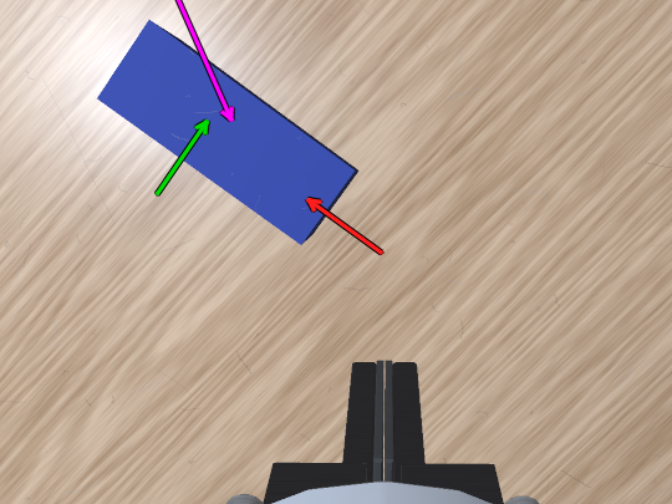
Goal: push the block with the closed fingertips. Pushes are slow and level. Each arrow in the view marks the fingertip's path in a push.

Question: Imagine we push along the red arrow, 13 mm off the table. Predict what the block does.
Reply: It slides along with almost no turn.
